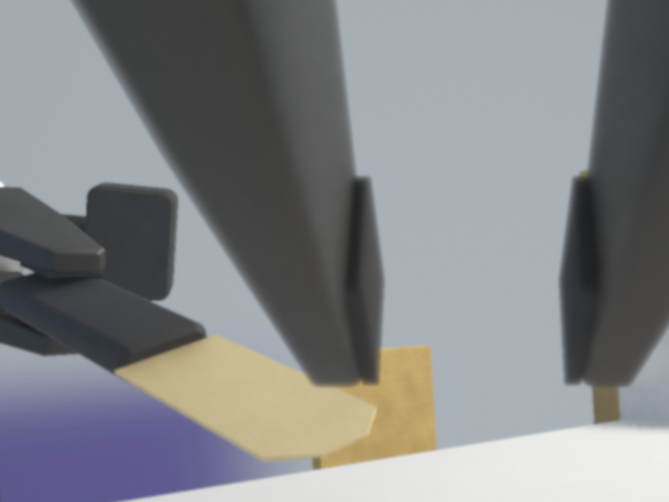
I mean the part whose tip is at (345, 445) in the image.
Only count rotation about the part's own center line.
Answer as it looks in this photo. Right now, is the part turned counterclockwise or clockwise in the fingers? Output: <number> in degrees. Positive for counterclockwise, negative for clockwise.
15.9

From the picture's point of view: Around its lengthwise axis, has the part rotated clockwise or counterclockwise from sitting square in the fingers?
counterclockwise

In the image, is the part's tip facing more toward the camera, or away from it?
toward

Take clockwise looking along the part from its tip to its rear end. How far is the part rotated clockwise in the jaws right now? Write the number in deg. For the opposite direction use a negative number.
-15.9
